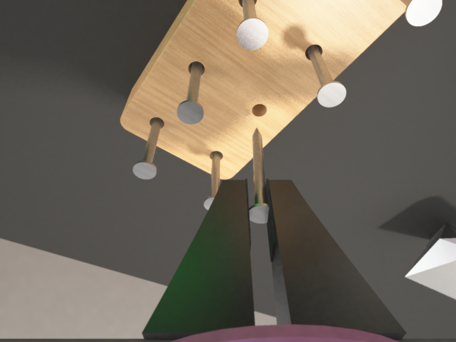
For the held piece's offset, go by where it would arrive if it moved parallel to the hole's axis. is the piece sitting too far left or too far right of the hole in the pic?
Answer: too far left

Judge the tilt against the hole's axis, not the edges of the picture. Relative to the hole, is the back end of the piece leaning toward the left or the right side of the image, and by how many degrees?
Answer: Toward the left side, 2 degrees

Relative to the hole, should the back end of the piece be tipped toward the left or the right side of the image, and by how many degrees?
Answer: Toward the right side, 2 degrees

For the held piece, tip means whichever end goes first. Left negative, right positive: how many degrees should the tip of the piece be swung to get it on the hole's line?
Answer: -2°

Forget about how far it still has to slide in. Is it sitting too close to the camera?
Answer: No

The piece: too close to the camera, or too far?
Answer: Too far
